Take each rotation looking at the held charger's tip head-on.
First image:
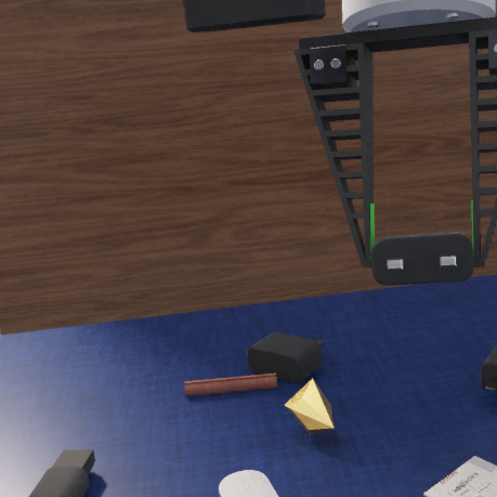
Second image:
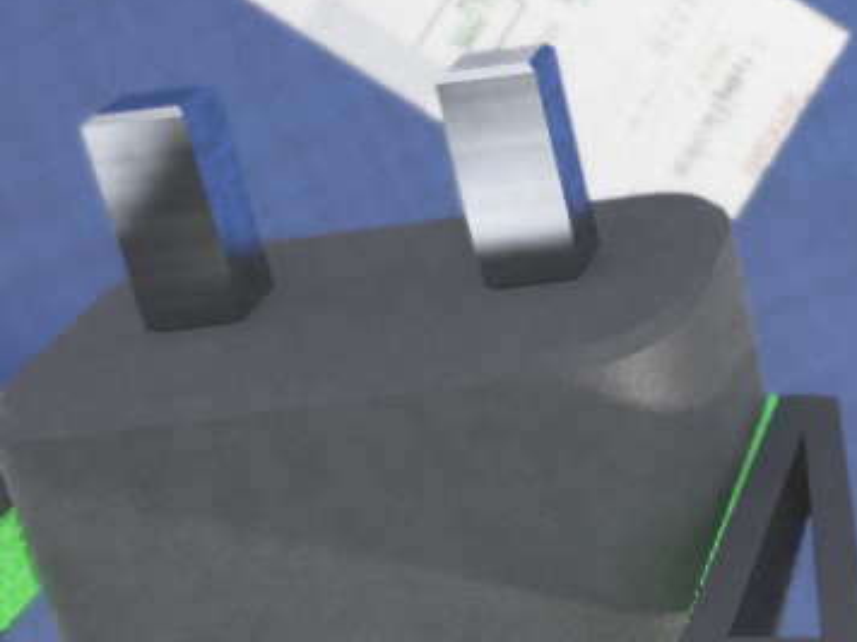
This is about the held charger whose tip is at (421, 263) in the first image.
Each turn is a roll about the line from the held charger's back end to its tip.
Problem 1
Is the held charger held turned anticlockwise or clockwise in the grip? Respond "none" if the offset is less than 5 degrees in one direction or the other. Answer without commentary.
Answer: none
